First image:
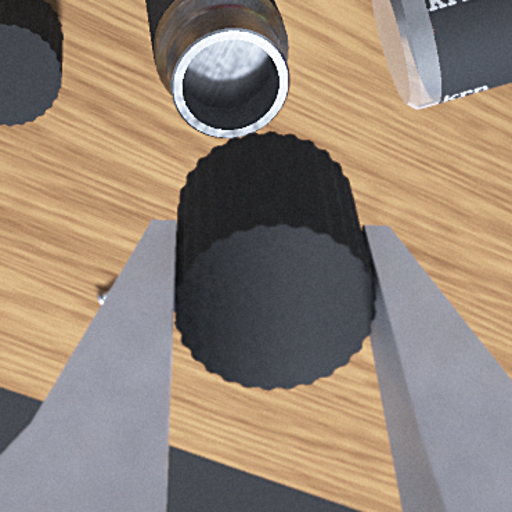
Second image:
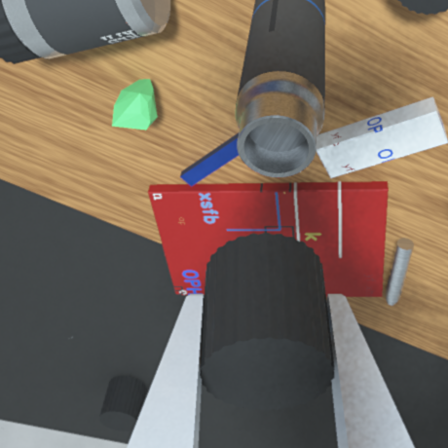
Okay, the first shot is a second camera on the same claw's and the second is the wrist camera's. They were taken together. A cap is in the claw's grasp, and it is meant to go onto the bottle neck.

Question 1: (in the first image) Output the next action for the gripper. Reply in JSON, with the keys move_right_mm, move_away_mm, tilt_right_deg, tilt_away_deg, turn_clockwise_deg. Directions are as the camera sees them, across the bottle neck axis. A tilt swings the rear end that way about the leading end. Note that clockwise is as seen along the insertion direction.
{"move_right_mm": 0.1, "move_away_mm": -0.2, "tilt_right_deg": 5, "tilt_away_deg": 2, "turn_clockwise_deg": 0}
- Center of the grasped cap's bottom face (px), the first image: (265, 210)
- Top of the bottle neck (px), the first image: (230, 85)
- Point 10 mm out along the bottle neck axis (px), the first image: (237, 109)
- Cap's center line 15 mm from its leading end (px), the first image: (270, 266)
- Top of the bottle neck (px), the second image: (276, 148)
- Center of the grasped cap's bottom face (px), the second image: (264, 272)
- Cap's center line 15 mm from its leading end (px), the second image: (265, 330)
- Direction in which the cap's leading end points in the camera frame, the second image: [0.00, -0.67, 0.74]
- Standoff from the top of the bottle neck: 43.8 mm
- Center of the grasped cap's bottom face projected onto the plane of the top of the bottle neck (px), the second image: (276, 148)
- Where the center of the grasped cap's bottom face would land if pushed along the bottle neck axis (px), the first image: (230, 86)
